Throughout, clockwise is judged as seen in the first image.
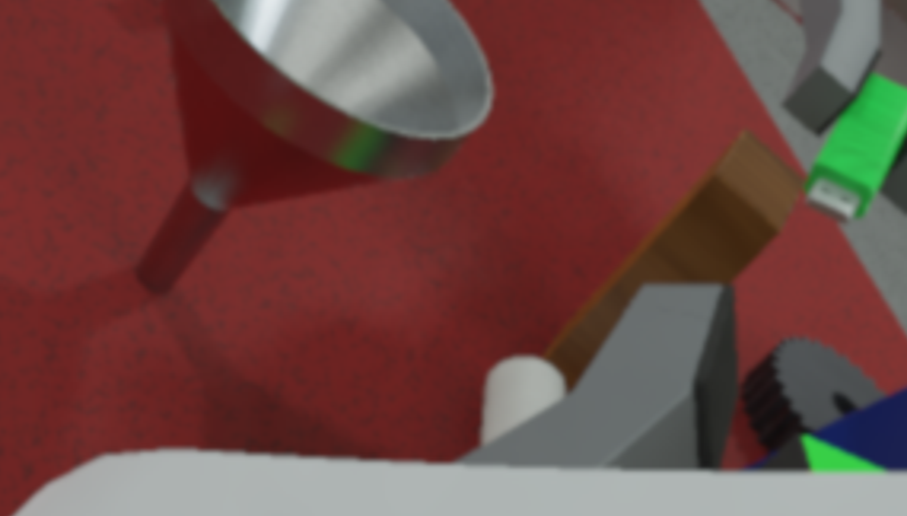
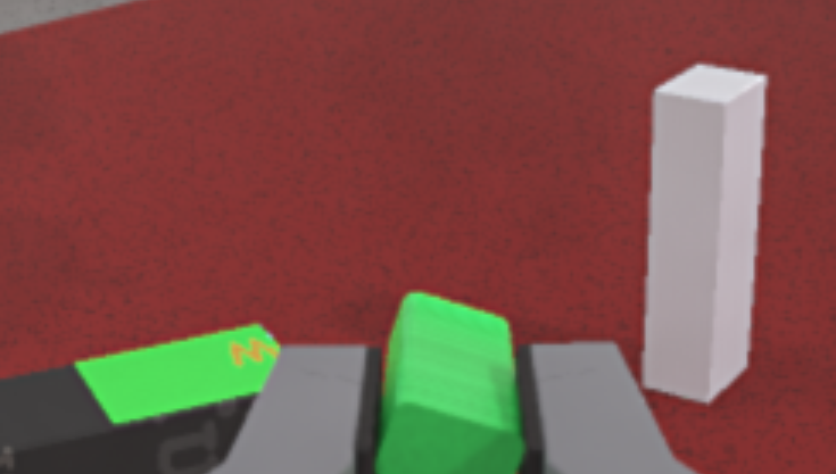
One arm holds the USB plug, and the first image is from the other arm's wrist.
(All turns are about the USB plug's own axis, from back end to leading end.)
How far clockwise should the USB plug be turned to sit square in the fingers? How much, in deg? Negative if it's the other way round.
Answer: +18
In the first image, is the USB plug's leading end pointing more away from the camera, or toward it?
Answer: toward
